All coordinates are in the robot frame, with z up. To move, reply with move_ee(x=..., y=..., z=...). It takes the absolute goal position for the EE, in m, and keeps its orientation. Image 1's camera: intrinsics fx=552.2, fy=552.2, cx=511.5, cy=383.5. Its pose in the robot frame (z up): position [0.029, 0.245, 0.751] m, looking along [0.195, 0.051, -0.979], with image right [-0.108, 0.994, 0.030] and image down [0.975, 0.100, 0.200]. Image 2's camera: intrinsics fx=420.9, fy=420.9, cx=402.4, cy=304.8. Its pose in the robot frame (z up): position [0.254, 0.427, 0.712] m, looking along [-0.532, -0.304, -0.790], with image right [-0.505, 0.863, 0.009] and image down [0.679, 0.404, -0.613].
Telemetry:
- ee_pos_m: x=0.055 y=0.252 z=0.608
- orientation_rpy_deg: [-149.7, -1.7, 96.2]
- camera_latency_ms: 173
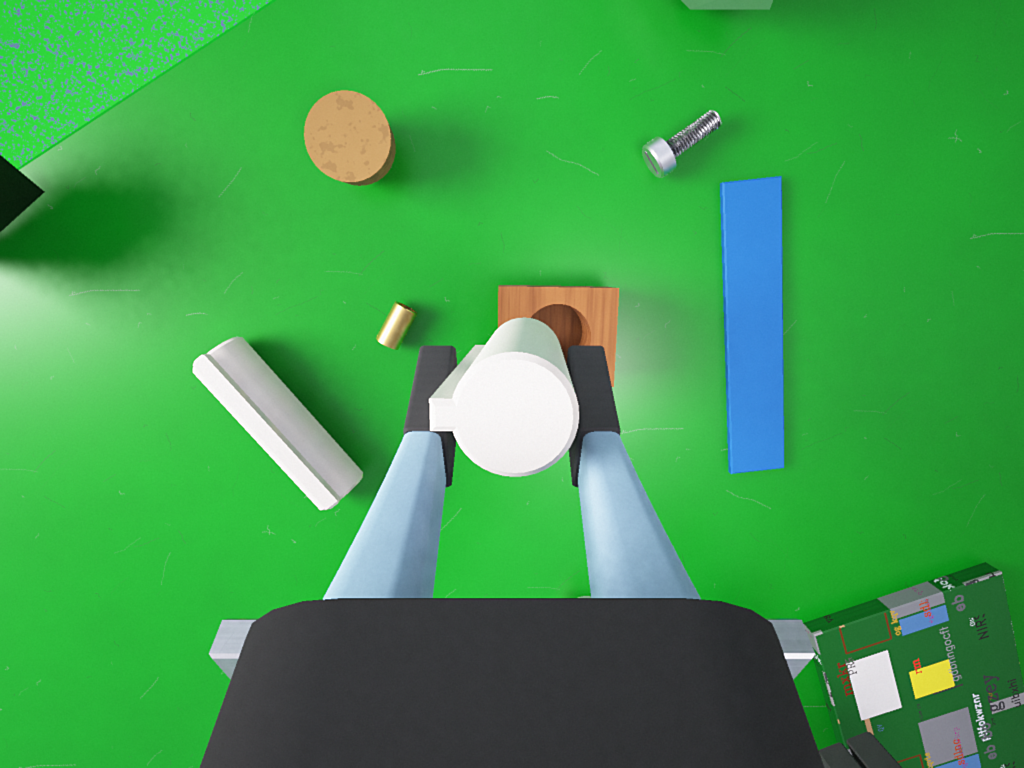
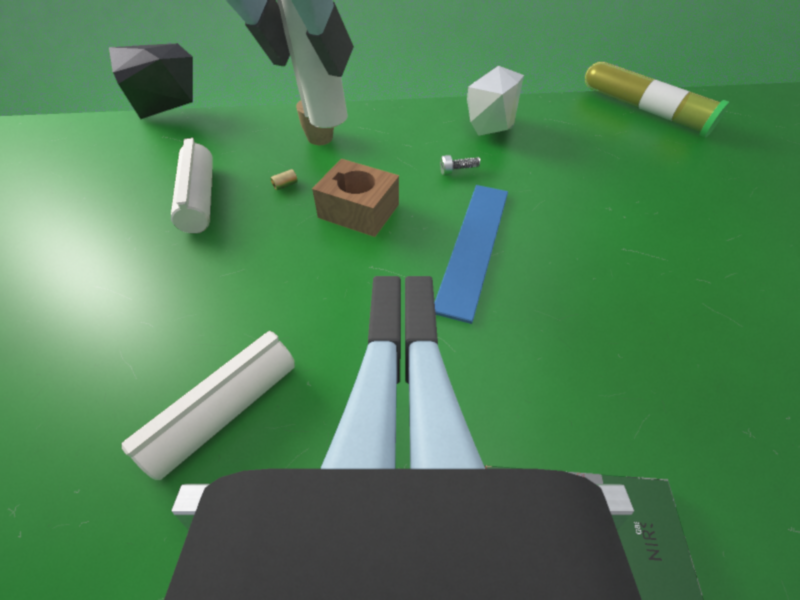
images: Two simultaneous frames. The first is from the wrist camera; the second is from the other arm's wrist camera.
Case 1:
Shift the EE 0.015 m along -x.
move_ee(x=0.040, y=0.252, z=0.608)
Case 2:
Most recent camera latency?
173 ms
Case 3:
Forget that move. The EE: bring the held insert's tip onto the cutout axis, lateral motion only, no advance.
move_ee(x=0.053, y=0.268, z=0.608)
